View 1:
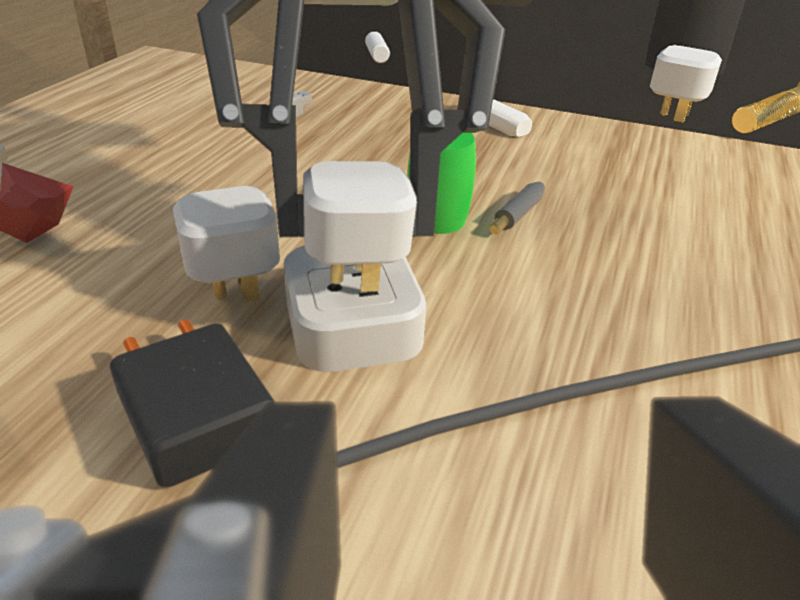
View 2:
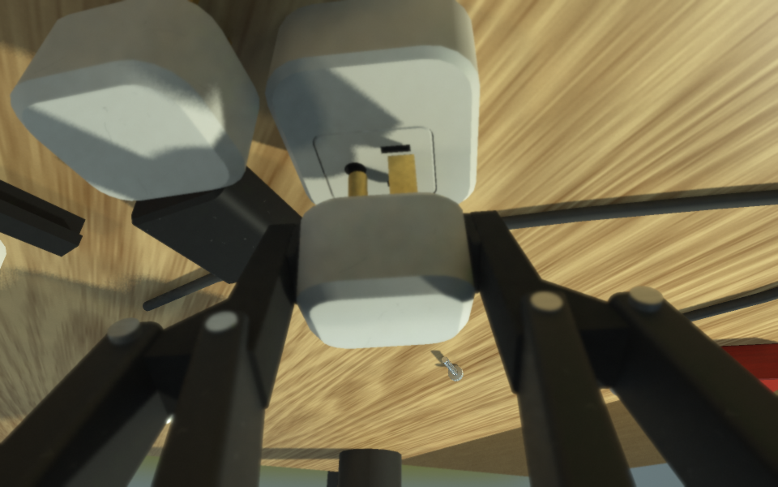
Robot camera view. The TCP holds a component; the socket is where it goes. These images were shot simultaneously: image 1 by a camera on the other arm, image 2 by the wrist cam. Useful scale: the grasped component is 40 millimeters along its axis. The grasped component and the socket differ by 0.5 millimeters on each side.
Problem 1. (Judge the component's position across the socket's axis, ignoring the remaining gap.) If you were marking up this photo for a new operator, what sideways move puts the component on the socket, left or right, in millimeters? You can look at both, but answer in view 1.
Left, 1 mm
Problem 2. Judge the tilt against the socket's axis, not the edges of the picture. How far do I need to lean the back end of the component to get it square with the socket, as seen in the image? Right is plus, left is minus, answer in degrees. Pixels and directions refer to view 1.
-3.5°
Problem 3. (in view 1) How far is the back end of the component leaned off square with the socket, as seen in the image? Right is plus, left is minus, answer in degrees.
3.5°
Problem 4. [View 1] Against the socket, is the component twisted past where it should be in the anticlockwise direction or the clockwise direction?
clockwise
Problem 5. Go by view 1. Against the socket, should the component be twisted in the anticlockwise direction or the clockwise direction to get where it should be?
anticlockwise
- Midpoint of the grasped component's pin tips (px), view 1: [352, 280]
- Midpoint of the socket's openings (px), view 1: [350, 285]
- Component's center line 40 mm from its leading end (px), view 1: [359, 180]
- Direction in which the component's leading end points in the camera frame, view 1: [-0.09, 0.79, 0.61]
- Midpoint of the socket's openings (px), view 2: [378, 168]
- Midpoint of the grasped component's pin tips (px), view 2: [381, 174]
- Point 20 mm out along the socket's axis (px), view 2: [375, 234]
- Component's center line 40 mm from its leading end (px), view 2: [388, 324]
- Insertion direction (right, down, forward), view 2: [0.01, -0.85, 0.53]
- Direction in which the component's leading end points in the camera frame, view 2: [-0.05, -0.86, 0.51]
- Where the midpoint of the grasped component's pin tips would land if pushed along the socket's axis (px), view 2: [381, 167]
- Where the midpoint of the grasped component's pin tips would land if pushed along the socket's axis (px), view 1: [353, 285]
